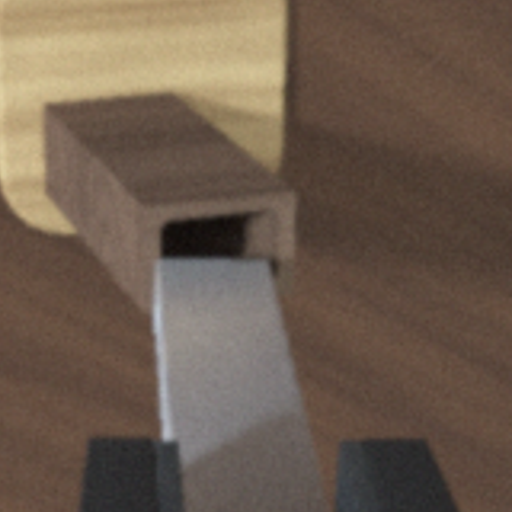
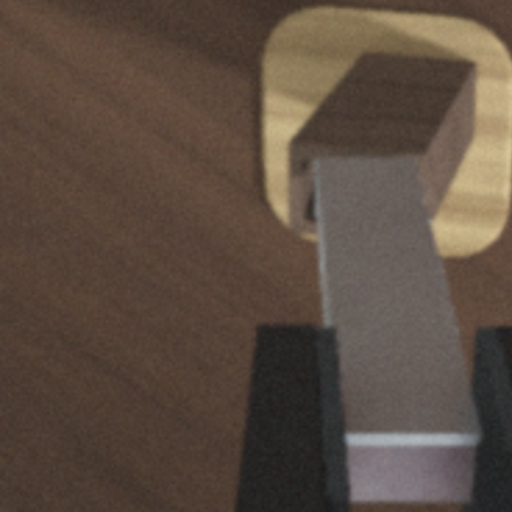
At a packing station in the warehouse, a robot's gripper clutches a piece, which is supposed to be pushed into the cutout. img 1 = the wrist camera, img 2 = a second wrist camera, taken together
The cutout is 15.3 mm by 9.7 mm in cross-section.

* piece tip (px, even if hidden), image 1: [211, 287]
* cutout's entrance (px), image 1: [220, 252]
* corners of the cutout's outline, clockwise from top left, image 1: [159, 221], [280, 208], [277, 281], [159, 296]
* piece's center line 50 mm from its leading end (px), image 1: [242, 490]
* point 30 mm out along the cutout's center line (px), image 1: [317, 349]
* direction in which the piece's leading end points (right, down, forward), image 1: [0.00, -0.50, 0.87]
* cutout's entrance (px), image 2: [354, 194]
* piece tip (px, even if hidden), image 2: [364, 181]
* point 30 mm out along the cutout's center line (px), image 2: [297, 283]
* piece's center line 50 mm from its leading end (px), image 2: [392, 354]
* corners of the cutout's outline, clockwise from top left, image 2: [301, 157], [409, 167], [407, 232], [301, 220]
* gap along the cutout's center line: 2.8 mm
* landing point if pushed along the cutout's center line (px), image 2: [369, 174]
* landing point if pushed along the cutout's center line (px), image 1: [203, 279]

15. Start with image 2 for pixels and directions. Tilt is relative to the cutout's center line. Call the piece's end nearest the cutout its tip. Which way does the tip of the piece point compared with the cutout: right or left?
Left

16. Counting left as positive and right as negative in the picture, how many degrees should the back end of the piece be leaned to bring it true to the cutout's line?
17°

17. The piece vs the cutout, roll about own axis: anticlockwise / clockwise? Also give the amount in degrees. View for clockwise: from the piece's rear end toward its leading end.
clockwise, 1°

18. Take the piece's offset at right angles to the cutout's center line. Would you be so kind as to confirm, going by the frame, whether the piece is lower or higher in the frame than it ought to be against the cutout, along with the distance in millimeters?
Higher, 3.3 mm

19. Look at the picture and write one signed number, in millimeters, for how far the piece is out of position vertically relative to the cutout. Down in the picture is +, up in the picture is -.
-3.3 mm
